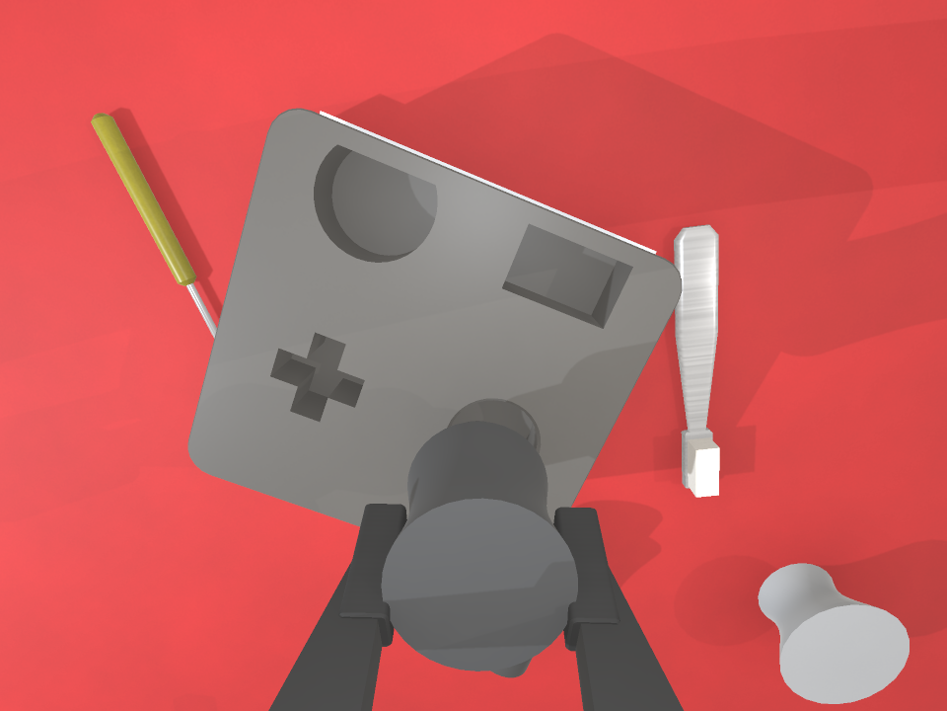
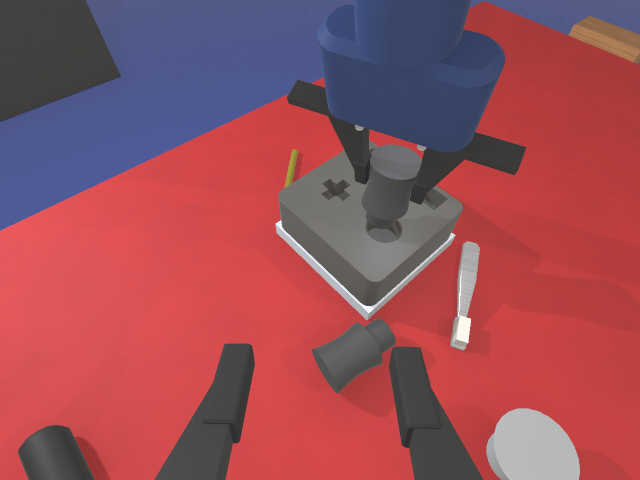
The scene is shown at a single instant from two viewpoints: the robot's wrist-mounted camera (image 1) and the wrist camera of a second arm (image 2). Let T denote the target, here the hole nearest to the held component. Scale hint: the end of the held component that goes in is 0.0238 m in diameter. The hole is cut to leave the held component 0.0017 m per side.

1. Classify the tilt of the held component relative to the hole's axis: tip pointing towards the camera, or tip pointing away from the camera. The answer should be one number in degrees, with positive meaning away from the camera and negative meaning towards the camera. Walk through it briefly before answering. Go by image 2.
Tip at (380, 217)
50 mm back along its center line: (394, 168)
If it were straight, that would be at (391, 171)
The difference has a component of 3.6 px away from the camera
At about 1.05 px/mm, that's 3.6 / 1.05 = 3.4 mm
Its rear end leans asin(3.4 / 50) = 4° that way, so its tip points towards the camera
=> -4
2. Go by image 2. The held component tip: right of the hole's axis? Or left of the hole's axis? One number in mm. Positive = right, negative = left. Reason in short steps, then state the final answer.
Tip at (380, 217), hole at (384, 227)
Gap along the axis ≈ 10.1 mm
Pushed straight in, it lands at (378, 225)
Its miss has a component of 5.6 px left
Scale that way ≈ 1.27 px/mm
Offset = 5.6 / 1.27 = 4.4 mm
=> -4.4
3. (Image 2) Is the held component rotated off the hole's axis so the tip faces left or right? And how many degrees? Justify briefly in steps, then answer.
Tip at (380, 217)
50 mm back along its center line: (394, 168)
If it were straight, that would be at (391, 171)
The difference has a component of 2.7 px right
At about 1.51 px/mm, that's 2.7 / 1.51 = 1.8 mm
Its rear end leans asin(1.8 / 50) = 2° that way, so its tip points left
=> Left, 2°
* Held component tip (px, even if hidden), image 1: (477, 459)
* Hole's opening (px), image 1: (492, 443)
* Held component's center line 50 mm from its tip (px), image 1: (479, 567)
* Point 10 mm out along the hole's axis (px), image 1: (493, 459)
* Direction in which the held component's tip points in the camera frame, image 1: [0.00, -0.22, 0.98]
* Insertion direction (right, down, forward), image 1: [0.02, -0.29, 0.96]
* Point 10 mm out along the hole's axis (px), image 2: (385, 220)
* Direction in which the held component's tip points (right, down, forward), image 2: [-0.05, 0.62, 0.79]
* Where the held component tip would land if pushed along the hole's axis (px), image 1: (477, 442)
